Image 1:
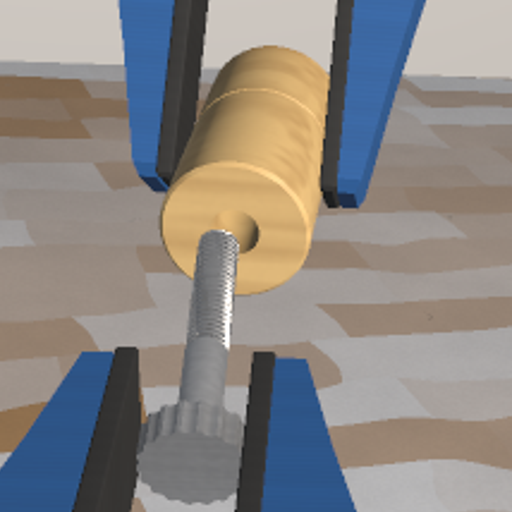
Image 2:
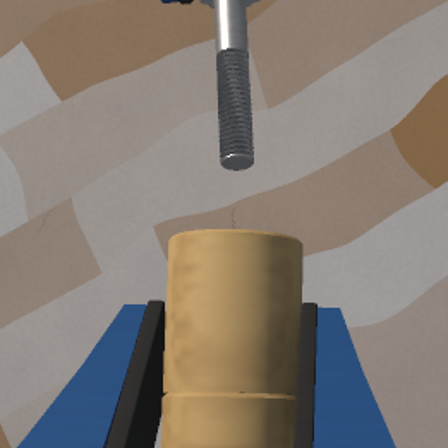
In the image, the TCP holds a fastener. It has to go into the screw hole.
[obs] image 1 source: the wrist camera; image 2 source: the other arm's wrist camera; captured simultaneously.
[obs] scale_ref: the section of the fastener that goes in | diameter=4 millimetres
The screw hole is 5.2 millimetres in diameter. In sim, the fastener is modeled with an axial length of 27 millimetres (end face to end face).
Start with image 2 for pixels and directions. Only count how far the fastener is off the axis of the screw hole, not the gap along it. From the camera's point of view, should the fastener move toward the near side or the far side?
Toward the far side.

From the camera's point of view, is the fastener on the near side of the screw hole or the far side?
The near side.

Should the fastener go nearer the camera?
No

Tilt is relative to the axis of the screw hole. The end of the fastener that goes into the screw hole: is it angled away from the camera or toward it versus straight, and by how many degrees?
Toward the camera, 13°

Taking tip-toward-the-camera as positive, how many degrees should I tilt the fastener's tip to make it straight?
-13 degrees

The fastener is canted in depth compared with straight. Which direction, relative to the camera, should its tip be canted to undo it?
Away from the camera

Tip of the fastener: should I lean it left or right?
Left.

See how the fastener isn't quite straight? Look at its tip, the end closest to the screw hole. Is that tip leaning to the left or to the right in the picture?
Right

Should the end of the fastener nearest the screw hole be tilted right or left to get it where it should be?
left
